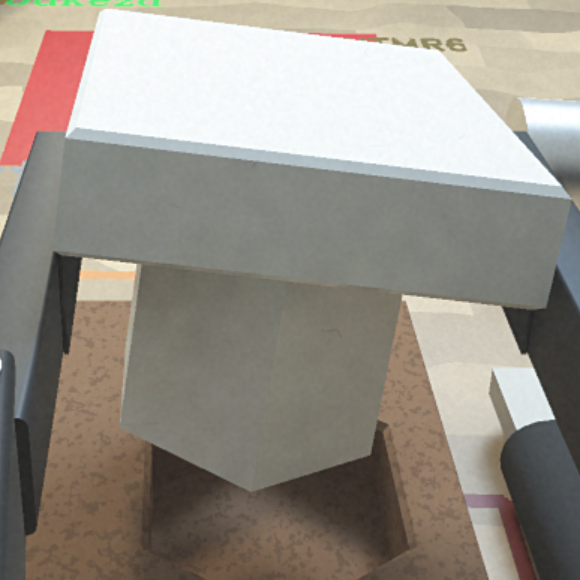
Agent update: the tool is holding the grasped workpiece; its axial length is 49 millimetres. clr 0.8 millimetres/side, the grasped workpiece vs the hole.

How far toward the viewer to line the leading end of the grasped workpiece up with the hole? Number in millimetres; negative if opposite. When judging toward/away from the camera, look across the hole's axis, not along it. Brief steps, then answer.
Lower end at (240, 397), hole at (273, 482)
Gap along the axis ≈ 12.7 mm
Pushed straight in, it lands at (238, 460)
Its miss has a component of 18.6 px away from the viewer
Scale that way ≈ 5.35 px/mm
Offset = 18.6 / 5.35 = 3.5 mm
Answer: 3.5
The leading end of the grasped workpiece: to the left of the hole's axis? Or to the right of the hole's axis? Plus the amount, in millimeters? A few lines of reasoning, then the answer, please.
Lower end at (240, 397), hole at (273, 482)
Gap along the axis ≈ 12.7 mm
Pushed straight in, it lands at (238, 460)
Its miss has a component of 35.0 px to the left
Scale that way ≈ 6.64 px/mm
Offset = 35.0 / 6.64 = 5.3 mm
Answer: left, 5.3 mm
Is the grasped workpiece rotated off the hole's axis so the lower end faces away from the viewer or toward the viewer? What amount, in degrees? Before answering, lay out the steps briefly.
If it were straight, the grasped workpiece would be seen about 46° from end-on
It's seen about 57° from end-on
Its back end leans 57 - 46 = 11° away from the viewer, so its lower end points toward the viewer
Answer: toward, 11°
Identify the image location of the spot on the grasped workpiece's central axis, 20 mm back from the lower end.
(260, 275)
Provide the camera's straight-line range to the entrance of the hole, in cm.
17.1 cm
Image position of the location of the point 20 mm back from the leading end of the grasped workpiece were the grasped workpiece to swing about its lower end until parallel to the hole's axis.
(243, 288)
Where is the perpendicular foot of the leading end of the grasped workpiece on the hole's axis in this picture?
(276, 417)
